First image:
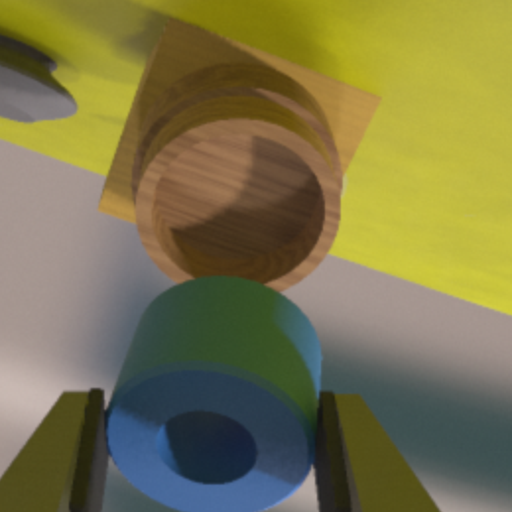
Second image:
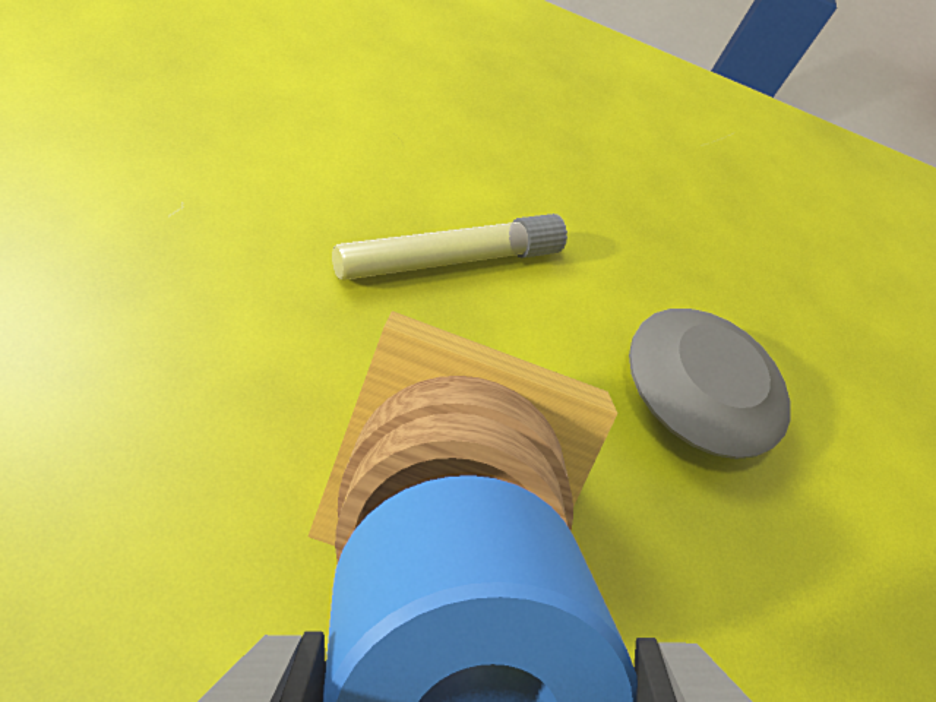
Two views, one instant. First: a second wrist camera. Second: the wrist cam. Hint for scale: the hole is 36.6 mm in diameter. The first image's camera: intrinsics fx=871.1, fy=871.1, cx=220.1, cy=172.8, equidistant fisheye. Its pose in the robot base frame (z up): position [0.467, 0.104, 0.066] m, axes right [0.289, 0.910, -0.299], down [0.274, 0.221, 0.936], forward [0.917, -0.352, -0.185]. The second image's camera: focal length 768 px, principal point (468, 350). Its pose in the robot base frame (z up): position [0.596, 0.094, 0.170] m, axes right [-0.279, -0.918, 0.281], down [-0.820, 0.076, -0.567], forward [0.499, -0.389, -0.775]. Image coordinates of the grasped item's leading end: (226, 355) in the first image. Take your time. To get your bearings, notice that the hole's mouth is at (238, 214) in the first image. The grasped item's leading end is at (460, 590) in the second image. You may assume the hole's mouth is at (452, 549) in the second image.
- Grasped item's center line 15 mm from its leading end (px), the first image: (215, 407)
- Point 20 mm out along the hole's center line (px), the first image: (240, 265)
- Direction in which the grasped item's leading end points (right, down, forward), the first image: [0.13, -0.42, 0.90]
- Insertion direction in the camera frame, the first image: [0.00, -0.43, 0.90]
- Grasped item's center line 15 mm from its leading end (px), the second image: (473, 662)
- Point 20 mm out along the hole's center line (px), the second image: (447, 616)
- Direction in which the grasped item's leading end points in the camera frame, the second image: [-0.11, -0.29, 0.95]
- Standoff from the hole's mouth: 31.6 mm
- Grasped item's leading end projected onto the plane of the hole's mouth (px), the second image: (465, 486)
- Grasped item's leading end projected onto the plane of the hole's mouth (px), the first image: (225, 266)

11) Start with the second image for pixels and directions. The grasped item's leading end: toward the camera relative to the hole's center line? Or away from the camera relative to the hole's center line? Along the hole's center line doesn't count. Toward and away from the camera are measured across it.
Toward

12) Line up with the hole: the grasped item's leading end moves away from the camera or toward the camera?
Away

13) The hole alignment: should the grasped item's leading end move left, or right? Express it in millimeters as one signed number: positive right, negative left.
-1.7

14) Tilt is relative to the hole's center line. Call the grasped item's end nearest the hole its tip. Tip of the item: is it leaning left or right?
Left.

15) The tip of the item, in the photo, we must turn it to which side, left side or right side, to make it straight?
right

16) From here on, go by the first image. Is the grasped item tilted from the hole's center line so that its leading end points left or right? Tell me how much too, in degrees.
8° right

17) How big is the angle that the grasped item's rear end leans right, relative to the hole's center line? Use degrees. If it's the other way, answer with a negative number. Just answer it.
-8

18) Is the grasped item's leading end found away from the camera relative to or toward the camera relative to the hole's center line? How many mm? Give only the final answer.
12.6 mm away

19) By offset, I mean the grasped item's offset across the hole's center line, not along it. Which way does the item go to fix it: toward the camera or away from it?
Toward the camera, 12.6 mm.
